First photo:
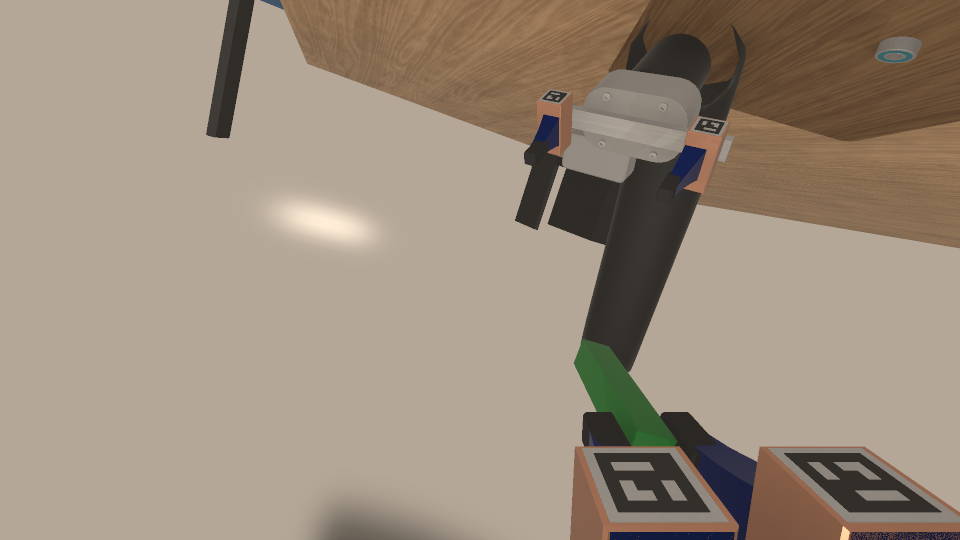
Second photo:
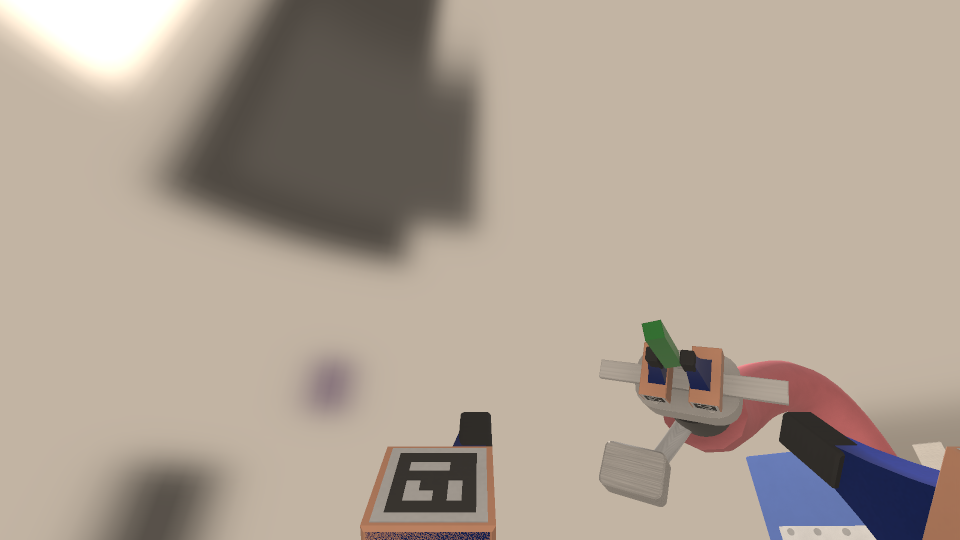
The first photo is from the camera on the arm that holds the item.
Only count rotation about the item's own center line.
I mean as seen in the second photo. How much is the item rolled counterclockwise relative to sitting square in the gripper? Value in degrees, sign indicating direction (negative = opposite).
17
